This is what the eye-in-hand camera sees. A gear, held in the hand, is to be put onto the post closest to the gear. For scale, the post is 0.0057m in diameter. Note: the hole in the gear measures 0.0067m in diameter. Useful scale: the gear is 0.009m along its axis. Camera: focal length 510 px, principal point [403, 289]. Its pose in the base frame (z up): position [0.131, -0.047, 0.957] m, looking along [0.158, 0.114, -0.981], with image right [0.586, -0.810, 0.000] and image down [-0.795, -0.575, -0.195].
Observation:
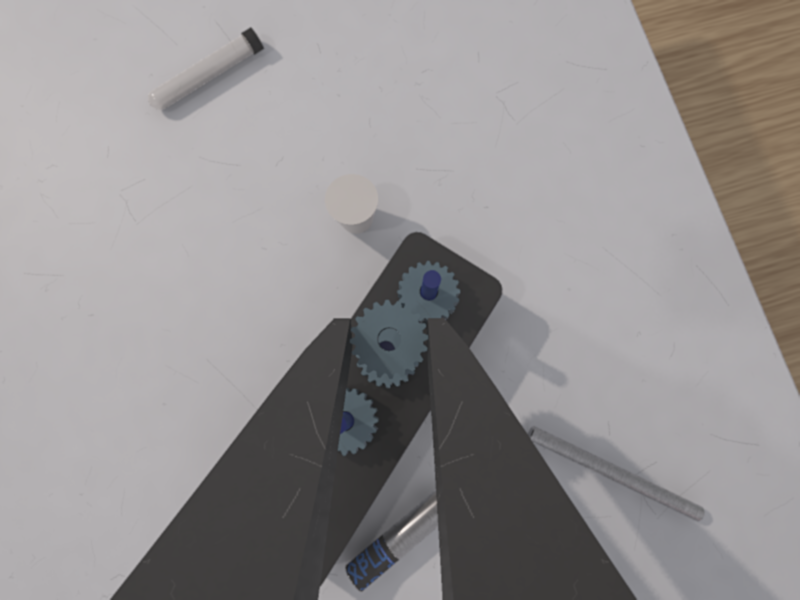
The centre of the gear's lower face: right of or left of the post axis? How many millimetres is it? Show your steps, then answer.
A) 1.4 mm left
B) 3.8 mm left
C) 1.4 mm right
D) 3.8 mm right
Leading end at [389, 339], post at [385, 350]
Gap along the axis ≈ 4.6 mm
Pushed straight on, it lands at [390, 341]
Its miss has a component of 4.5 px right
Scale that way ≈ 3.3 px/mm
Offset = 4.5 / 3.3 = 1.4 mm
Answer: C
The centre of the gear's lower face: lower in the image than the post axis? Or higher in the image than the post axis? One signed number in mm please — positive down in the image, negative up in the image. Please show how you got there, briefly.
Leading end at [389, 339], post at [385, 350]
Gap along the axis ≈ 4.6 mm
Pushed straight on, it lands at [390, 341]
Its miss has a component of 8.7 px up in the image
Scale that way ≈ 3.31 px/mm
Offset = 8.7 / 3.31 = 2.6 mm
Answer: -2.6
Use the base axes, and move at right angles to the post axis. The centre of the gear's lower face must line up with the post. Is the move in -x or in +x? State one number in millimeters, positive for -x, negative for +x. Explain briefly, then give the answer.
Move right ≈ -1.4 mm, along [0.59, -0.81, 0.00]
Move down in the image ≈ 2.6 mm, along [-0.81, -0.59, 0.00]
x: -1.4 × 0.59 + 2.6 × -0.81 = -2.9 mm
Answer: 2.9
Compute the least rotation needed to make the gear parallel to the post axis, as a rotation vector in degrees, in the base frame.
[-3, 4, 0]
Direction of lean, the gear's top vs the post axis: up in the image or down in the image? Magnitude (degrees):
Down, 4°
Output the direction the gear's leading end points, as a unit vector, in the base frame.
[0.06, 0.04, -1.00]
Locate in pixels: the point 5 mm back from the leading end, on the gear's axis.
[389, 339]
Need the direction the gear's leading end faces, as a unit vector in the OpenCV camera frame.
[0.00, 0.12, 0.99]
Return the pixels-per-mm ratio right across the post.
3.3
